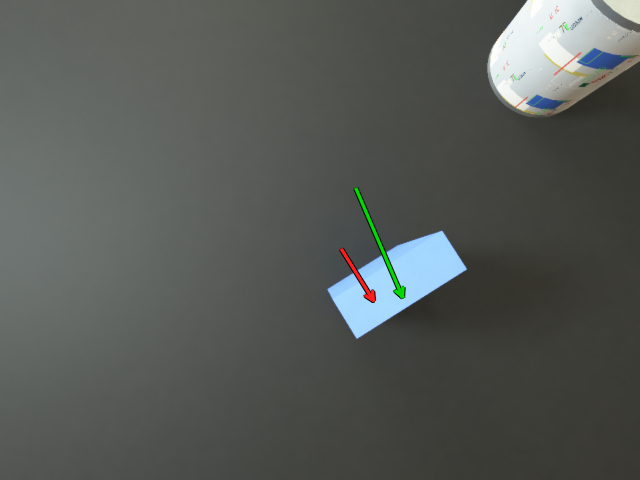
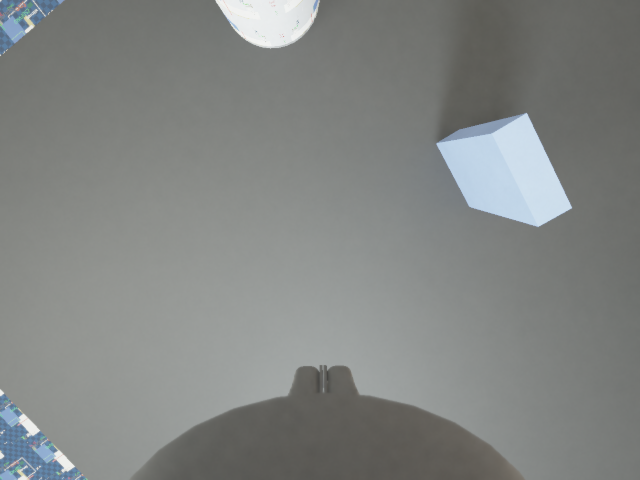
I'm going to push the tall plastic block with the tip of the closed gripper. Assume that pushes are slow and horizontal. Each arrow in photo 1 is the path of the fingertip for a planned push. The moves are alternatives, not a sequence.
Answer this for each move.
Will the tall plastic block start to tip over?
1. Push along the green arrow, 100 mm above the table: Yes
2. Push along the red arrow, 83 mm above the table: Yes
